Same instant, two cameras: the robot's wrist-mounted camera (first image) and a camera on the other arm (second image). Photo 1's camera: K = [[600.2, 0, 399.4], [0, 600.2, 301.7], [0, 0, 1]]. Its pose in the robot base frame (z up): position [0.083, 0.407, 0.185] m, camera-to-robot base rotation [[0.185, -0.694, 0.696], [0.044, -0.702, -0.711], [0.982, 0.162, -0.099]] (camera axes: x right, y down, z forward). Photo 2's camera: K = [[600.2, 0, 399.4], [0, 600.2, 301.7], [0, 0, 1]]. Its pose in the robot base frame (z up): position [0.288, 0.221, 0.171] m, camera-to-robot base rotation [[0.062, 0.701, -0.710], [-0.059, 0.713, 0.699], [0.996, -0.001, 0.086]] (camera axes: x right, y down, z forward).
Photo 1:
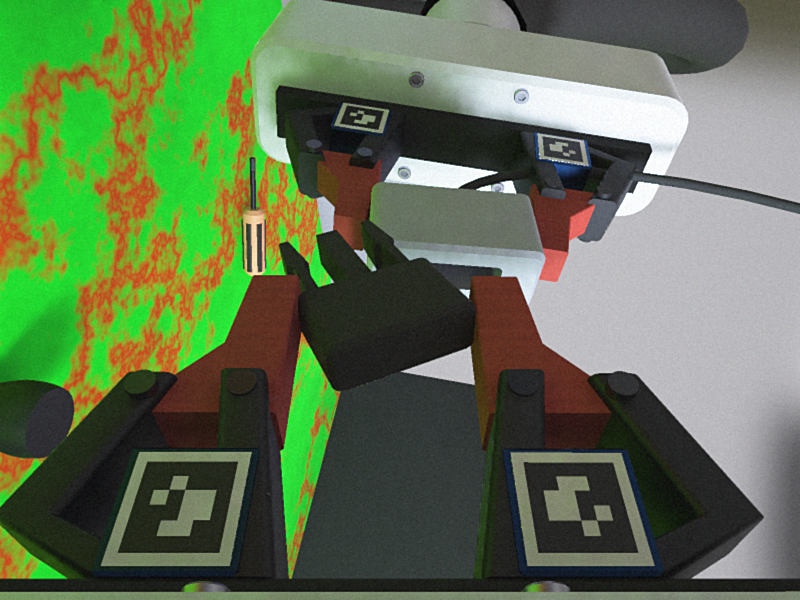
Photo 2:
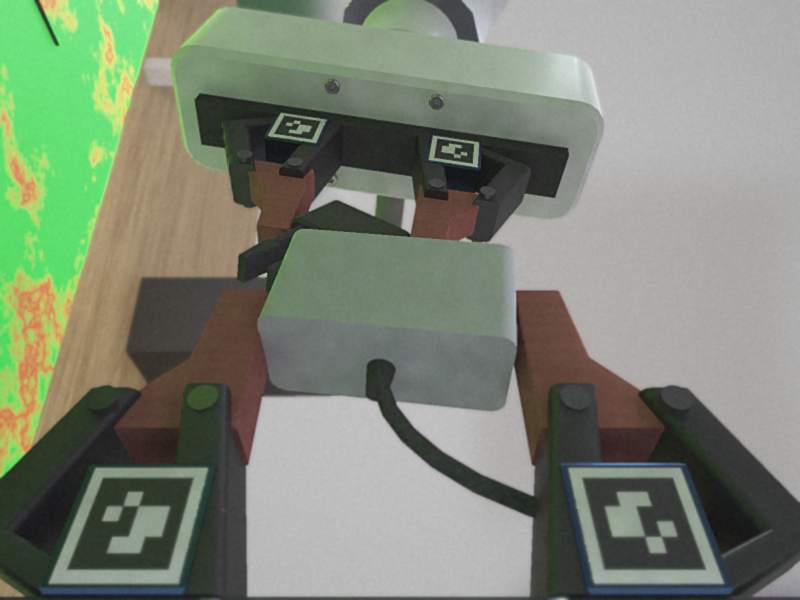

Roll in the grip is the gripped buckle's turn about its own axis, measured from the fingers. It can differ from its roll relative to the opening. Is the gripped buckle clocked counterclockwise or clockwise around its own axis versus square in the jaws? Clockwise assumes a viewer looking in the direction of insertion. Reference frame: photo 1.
Counterclockwise
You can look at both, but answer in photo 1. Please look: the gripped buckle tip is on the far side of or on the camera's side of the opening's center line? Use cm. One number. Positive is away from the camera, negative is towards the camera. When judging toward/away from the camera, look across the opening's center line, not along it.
-1.52
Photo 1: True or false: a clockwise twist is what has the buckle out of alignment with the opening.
False
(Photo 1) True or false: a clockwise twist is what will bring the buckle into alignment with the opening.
True
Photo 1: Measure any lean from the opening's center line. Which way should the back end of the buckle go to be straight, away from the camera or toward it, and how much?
Away from the camera, 14 degrees.
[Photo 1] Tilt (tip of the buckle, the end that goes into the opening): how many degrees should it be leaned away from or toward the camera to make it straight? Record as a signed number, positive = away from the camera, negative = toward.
-14°
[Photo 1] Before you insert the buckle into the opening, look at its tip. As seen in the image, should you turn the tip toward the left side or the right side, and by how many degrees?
The right side, 24 degrees
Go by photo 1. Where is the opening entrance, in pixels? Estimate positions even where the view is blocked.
(451, 276)
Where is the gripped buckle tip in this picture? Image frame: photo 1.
(327, 245)
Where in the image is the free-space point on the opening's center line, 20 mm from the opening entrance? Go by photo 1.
(456, 336)
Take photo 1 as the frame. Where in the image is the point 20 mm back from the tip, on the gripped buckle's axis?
(359, 286)
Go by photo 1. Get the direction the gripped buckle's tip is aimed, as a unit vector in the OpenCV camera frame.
[-0.41, -0.48, 0.78]
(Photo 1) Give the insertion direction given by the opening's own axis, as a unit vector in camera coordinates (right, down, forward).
[0.00, -0.71, 0.70]
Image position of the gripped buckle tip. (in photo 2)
(272, 285)
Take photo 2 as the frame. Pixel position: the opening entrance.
(399, 274)
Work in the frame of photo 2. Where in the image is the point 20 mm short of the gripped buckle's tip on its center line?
(323, 256)
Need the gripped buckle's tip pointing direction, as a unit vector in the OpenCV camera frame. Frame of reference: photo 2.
[-0.49, 0.39, -0.78]
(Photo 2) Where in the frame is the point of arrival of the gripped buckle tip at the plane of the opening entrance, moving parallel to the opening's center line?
(264, 304)
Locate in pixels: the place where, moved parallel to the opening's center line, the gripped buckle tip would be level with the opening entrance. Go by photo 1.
(329, 228)
